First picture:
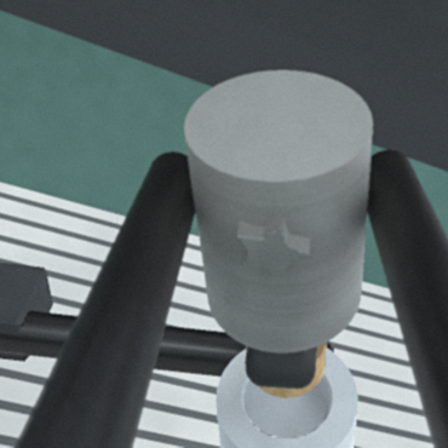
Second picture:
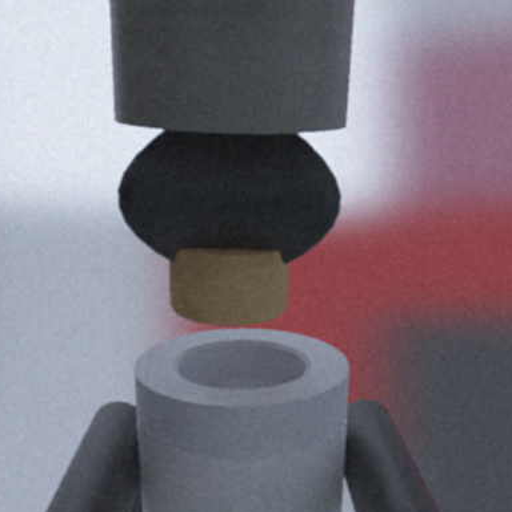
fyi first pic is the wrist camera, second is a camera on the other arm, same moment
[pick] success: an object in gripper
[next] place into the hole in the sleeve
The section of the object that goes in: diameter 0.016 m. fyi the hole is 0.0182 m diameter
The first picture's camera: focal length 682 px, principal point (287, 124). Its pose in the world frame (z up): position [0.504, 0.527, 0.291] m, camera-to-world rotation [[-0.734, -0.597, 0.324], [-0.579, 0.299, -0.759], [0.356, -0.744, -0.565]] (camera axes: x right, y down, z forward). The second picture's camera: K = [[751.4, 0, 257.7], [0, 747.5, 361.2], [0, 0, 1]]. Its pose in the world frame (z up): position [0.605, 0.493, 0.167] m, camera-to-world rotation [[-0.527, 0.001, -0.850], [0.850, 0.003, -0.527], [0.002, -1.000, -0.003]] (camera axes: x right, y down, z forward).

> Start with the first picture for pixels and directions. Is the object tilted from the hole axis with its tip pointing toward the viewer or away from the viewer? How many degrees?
1° away
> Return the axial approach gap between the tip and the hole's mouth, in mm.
8.2
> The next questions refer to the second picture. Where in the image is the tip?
(228, 307)
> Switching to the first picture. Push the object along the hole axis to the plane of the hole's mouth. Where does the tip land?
(287, 388)
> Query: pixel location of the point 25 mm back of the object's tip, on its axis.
(284, 283)
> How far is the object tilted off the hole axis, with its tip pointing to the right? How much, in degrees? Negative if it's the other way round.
1
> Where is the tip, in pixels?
(286, 364)
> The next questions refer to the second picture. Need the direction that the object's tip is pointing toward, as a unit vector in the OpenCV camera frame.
[-0.03, 0.93, 0.38]
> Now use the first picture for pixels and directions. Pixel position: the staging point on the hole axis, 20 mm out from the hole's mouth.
(286, 334)
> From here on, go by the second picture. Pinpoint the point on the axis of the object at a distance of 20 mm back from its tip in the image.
(230, 157)
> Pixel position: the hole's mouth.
(241, 362)
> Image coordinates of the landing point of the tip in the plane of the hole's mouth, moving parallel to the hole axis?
(229, 362)
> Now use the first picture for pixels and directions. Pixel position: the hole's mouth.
(286, 395)
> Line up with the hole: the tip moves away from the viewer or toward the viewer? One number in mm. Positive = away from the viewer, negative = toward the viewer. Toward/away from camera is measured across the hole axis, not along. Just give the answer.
-1.7
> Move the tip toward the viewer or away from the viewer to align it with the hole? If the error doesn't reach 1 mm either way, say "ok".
Toward
